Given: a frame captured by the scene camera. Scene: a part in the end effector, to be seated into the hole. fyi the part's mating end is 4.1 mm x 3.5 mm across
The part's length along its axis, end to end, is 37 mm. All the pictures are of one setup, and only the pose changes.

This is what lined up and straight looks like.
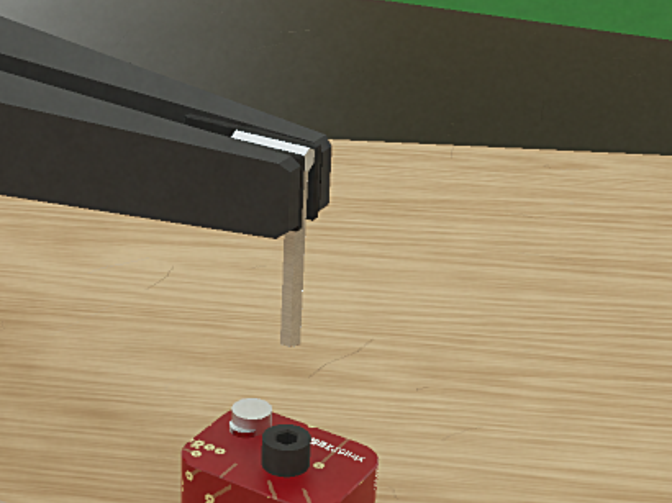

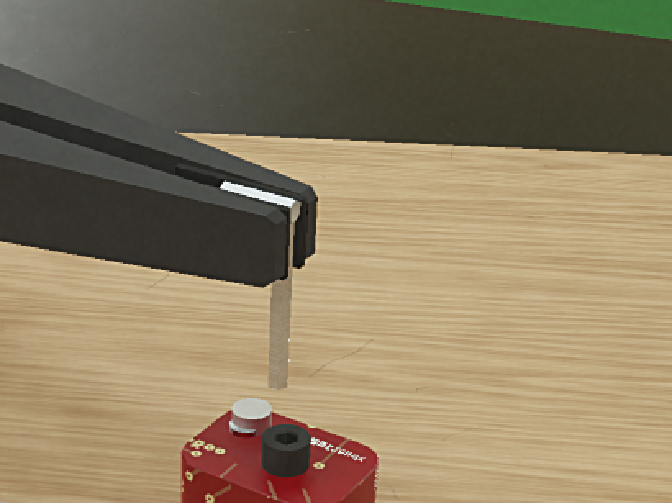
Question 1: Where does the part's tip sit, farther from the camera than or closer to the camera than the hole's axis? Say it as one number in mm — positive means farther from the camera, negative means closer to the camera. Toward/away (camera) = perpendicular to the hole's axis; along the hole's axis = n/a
1.2
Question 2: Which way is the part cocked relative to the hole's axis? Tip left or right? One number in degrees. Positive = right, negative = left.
0
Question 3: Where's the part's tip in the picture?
(278,385)
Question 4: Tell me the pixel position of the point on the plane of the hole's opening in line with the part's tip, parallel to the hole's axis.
(276,433)
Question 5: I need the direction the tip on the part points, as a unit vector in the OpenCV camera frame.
[0.03, 0.83, 0.56]
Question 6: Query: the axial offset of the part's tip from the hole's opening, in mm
10.3 mm

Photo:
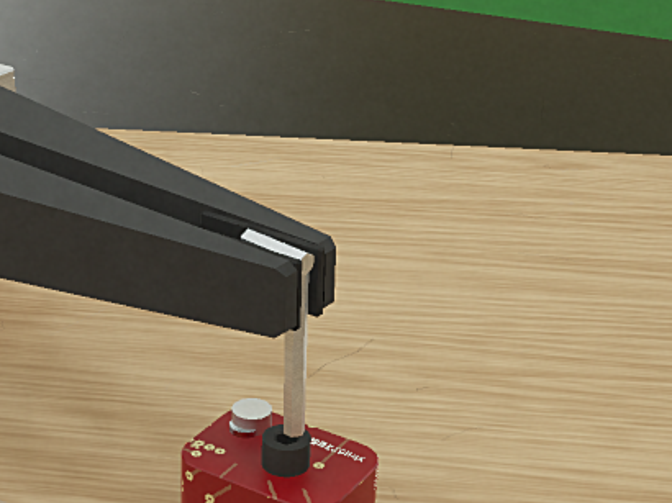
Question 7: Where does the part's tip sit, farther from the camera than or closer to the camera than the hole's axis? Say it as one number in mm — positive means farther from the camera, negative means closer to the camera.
-0.8
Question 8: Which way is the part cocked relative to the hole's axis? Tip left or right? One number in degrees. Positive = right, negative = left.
1
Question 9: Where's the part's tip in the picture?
(293,432)
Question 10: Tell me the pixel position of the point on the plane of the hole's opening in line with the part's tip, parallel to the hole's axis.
(293,439)
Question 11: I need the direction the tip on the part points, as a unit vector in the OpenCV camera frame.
[0.05, 0.83, 0.55]
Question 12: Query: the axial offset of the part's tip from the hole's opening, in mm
1.6 mm
